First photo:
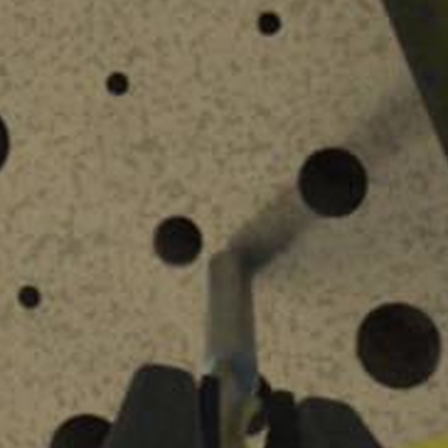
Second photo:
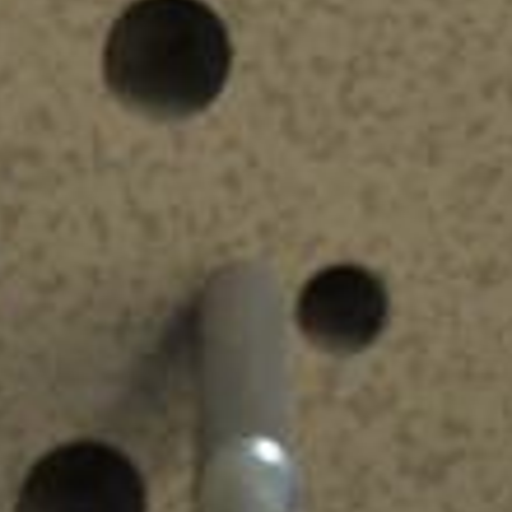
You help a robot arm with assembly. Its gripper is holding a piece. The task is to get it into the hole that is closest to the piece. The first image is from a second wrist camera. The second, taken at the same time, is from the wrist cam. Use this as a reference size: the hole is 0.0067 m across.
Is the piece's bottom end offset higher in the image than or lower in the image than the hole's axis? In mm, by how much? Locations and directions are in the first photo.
lower, 3.3 mm

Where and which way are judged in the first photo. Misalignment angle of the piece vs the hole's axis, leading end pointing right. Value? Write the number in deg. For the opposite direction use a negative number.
-10

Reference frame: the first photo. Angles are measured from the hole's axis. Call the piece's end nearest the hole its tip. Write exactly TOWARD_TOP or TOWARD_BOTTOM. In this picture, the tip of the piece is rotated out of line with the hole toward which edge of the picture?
TOWARD_TOP

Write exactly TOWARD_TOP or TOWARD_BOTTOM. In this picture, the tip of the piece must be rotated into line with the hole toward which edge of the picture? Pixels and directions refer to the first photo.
TOWARD_BOTTOM

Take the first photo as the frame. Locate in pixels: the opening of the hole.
(178, 240)

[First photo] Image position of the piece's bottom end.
(228, 270)

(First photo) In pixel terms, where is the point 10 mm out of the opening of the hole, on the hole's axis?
(162, 260)

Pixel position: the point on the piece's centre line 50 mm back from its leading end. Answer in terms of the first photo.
(232, 432)

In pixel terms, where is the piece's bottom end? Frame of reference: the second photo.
(240, 299)

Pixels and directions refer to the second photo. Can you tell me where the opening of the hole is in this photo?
(341, 313)

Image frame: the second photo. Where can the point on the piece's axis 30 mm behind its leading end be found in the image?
(244, 448)

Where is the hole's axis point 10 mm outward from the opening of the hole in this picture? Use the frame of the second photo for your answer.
(374, 356)

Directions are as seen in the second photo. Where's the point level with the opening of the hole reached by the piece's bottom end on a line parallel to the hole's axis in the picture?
(236, 293)

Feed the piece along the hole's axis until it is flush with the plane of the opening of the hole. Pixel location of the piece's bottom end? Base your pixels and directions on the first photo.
(230, 267)
